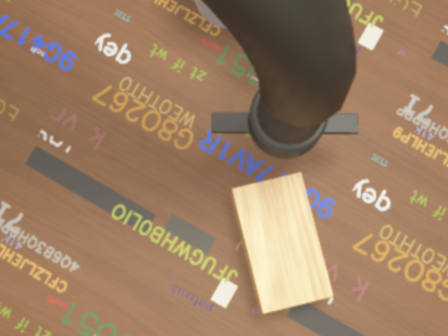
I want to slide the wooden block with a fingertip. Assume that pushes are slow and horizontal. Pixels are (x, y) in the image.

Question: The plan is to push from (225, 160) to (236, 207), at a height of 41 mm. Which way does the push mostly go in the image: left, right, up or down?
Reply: down

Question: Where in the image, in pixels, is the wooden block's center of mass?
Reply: (279, 243)

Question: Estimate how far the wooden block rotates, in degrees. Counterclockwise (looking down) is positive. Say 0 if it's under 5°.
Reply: 10
